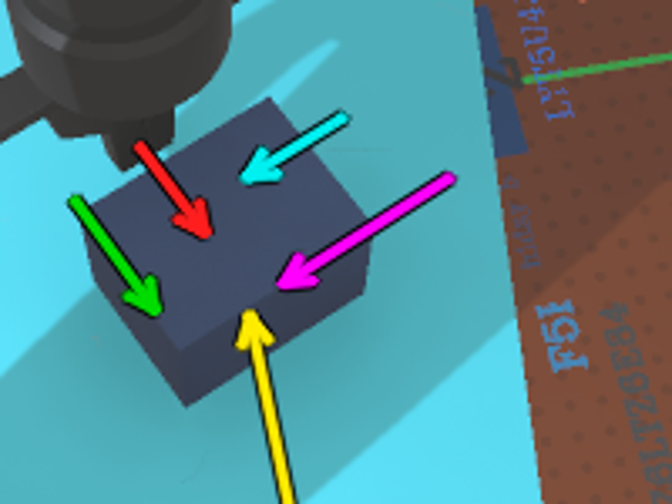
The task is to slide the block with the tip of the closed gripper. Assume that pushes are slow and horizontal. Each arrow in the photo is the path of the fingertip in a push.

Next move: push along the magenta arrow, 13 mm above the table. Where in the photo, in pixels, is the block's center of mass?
(226, 254)

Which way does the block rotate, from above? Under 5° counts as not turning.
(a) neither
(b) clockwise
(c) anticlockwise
b
